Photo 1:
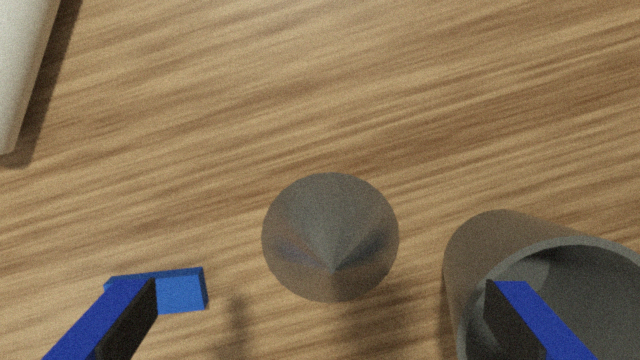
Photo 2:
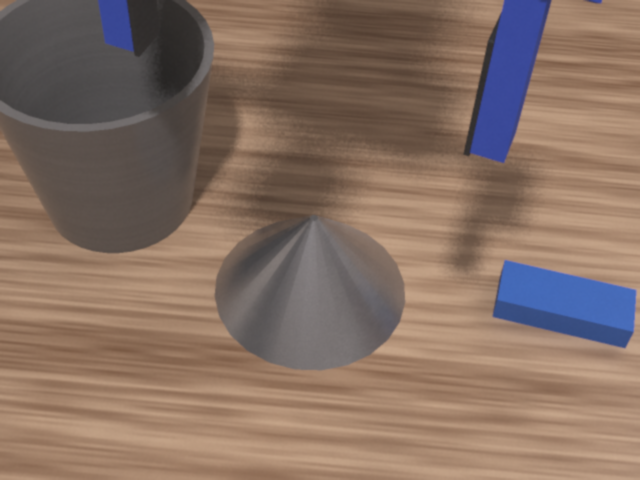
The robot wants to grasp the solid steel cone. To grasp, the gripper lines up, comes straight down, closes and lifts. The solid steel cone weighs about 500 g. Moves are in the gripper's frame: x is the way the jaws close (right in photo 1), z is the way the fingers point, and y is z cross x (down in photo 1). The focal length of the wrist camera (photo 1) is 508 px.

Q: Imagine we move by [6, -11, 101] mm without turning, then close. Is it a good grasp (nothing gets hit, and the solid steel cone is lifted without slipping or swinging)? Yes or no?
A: No
